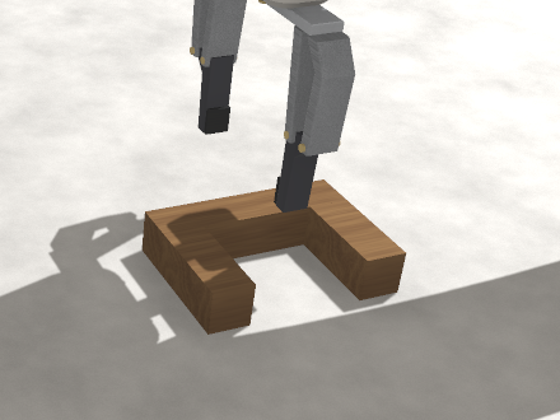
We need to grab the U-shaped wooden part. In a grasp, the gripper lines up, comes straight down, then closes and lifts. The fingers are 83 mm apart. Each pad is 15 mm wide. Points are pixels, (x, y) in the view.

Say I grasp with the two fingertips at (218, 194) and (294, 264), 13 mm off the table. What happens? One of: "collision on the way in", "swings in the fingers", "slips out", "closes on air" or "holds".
holds
